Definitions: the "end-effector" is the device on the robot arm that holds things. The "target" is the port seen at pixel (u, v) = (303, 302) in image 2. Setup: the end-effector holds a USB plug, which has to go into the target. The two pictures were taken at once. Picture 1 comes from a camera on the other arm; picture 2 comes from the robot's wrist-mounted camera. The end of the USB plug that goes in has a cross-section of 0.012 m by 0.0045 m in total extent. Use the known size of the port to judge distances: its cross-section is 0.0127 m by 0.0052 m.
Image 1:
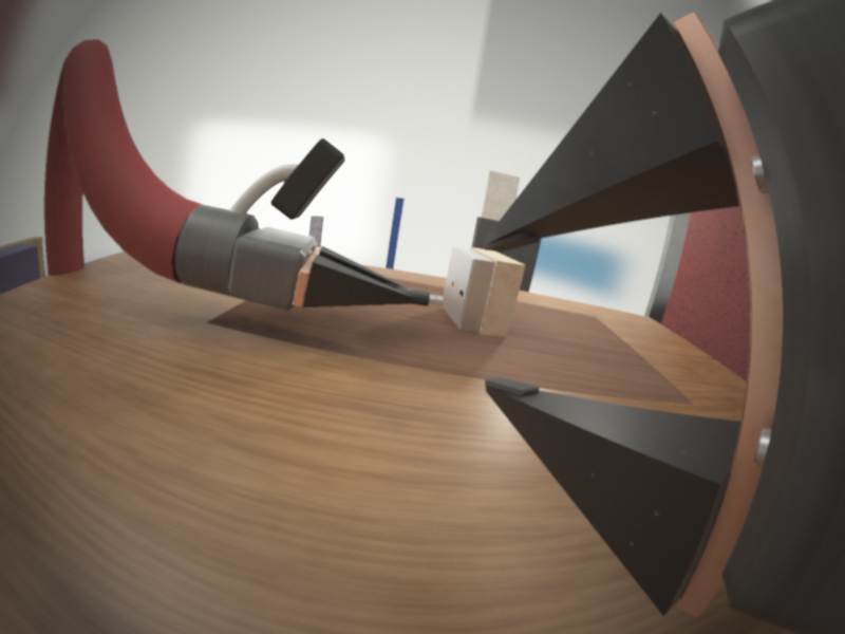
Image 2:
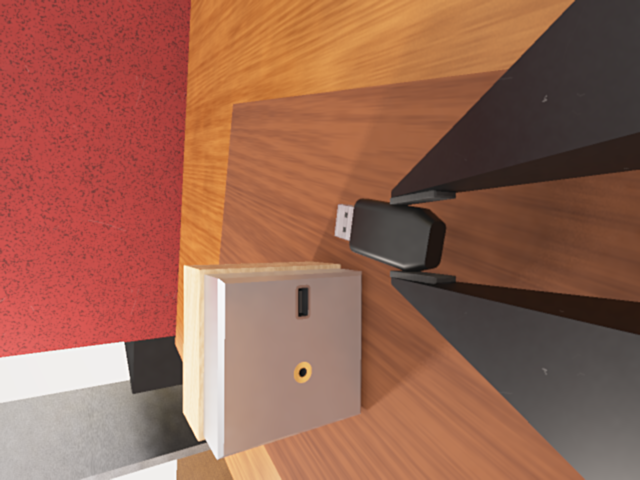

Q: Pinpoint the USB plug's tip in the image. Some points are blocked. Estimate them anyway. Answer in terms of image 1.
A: x=442, y=300

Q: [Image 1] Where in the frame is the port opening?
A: x=461, y=293

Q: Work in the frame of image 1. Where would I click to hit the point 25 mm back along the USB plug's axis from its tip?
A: x=413, y=296

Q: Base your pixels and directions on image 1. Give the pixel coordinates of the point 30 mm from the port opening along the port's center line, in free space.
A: x=432, y=289

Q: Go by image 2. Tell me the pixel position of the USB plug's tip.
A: x=341, y=220

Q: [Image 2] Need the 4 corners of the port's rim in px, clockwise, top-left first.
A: x=297, y=288, x=308, y=287, x=308, y=315, x=297, y=317

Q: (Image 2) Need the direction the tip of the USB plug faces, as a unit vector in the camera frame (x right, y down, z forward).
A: [-0.54, -0.20, 0.82]

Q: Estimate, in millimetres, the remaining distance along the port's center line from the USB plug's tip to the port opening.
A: 29.1 mm

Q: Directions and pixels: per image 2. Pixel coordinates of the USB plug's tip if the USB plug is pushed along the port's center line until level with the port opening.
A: x=302, y=223

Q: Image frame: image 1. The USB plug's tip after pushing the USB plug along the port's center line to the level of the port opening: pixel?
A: x=474, y=304

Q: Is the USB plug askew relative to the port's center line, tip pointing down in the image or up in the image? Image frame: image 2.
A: Up

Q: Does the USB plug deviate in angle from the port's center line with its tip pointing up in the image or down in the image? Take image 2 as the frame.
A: Up

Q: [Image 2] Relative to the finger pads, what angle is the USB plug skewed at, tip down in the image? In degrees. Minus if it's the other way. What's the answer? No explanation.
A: -12

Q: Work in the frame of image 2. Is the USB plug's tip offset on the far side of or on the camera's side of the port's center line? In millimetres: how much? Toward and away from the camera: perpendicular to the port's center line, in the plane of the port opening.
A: Camera's side, 4.7 mm

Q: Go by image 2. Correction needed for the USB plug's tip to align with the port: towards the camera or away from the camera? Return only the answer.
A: Away

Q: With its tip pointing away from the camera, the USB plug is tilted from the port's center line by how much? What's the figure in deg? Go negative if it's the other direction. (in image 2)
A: -3

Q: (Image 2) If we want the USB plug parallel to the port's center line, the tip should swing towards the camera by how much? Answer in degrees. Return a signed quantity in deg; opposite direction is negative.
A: -3

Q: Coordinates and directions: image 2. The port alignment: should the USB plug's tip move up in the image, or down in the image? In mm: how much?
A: Down, 34.4 mm

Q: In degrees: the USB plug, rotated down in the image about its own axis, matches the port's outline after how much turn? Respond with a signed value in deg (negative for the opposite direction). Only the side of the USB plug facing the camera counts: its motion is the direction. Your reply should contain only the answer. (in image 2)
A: 0

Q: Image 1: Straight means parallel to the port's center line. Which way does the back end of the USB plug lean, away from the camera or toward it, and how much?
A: Away from the camera, 12 degrees.
